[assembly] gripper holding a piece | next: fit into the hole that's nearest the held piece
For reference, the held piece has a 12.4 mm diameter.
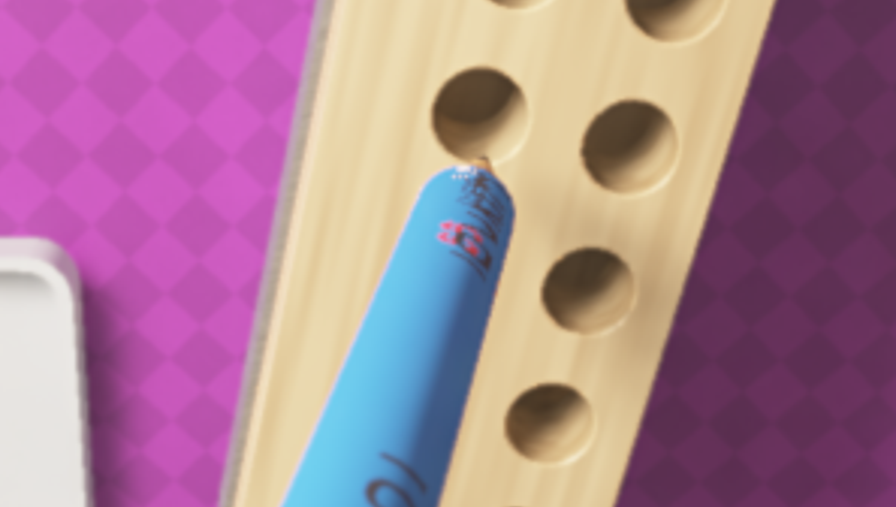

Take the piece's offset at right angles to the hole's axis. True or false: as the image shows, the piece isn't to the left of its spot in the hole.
False
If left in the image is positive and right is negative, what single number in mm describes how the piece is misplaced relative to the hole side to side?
+0.9 mm
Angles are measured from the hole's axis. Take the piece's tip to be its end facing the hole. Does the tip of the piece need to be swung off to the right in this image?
No.
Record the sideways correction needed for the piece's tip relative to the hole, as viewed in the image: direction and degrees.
Left, 9°
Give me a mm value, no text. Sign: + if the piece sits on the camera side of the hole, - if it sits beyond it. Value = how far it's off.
-3.3
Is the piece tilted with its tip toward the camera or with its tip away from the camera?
It's tilted 3° with its tip away from the camera.
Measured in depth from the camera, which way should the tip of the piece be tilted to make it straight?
Toward the camera
